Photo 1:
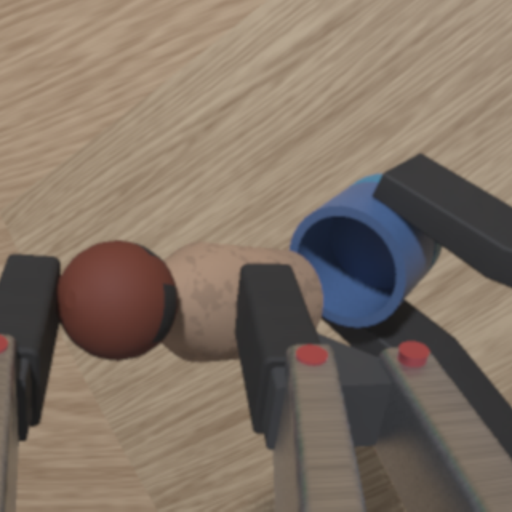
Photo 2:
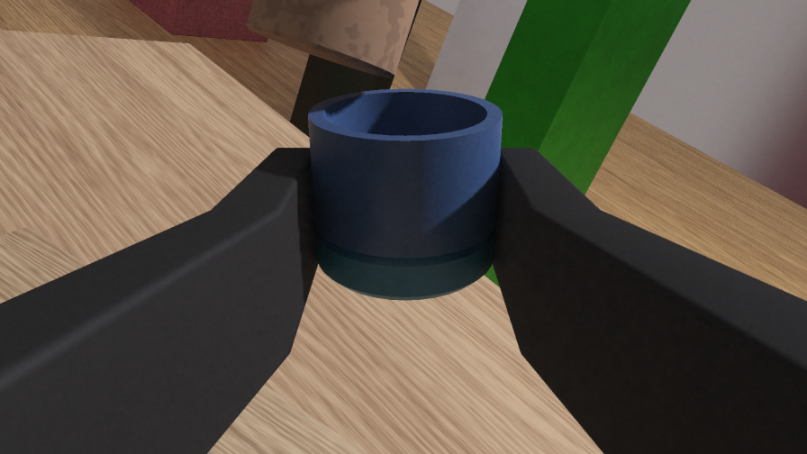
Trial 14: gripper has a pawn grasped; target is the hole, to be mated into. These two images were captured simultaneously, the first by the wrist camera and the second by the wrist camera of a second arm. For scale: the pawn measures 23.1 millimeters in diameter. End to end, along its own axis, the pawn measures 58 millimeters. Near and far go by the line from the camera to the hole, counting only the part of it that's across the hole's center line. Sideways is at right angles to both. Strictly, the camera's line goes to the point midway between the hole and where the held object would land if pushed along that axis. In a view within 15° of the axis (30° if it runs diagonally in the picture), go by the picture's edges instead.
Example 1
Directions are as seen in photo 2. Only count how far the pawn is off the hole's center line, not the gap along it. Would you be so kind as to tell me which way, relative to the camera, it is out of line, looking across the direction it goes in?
Away from the camera

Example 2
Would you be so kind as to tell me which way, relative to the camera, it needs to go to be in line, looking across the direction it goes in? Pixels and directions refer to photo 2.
Toward the camera

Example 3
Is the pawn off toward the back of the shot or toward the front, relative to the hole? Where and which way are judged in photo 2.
Toward the back

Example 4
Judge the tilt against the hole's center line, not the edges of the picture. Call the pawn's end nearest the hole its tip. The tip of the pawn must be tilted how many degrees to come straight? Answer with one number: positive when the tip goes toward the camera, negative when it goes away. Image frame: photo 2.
-15°

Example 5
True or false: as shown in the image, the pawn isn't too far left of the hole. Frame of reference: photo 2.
False

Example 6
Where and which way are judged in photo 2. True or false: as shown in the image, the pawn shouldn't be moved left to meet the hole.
True

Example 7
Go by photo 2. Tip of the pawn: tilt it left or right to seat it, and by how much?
Right by 19°
